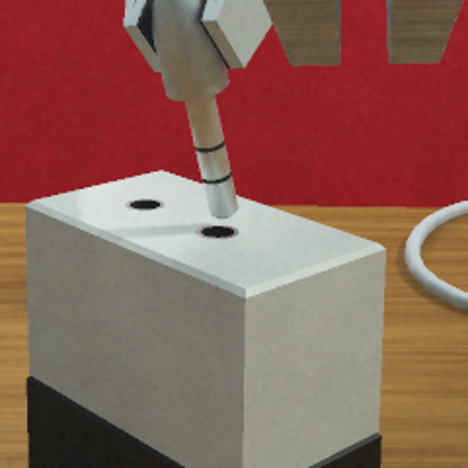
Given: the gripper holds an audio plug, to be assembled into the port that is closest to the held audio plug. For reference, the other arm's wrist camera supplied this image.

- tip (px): x=224, y=213
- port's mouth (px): x=217, y=232
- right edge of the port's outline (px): x=234, y=232
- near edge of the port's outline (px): x=217, y=237
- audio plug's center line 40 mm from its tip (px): x=187, y=42
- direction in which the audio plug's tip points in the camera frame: [0.17, 0.91, 0.39]
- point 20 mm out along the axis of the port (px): x=218, y=141
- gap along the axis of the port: 0.31 cm
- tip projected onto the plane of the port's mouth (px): x=224, y=227
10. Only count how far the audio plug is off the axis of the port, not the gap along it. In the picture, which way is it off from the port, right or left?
right
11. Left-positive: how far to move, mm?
1.5 mm
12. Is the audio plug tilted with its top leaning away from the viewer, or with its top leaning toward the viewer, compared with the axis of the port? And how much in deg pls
toward, 11°
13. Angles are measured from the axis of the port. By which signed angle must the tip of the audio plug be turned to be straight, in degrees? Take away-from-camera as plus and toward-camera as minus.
-11°
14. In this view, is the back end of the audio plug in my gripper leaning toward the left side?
Yes
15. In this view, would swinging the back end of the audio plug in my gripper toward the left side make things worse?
Yes
